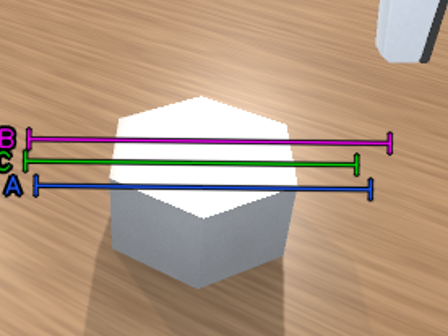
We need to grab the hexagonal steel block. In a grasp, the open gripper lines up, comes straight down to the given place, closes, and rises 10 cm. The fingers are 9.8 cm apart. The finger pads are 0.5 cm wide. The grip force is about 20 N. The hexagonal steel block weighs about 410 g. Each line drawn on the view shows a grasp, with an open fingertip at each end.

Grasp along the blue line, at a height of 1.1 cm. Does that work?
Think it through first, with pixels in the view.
Open fingertips: (36, 185) and (370, 189)
Way in: clear.
The fingers overlap it by 1.5 cm from their tips.
Width at the pads: 4.8 cm
Once gripped, the pads press on it head-on.
Weight: about 410 g
Center of mass: (199, 186), 0.2 cm horizontally from the middle of where it's gripped
The pads can hold that.
Answer: Yes
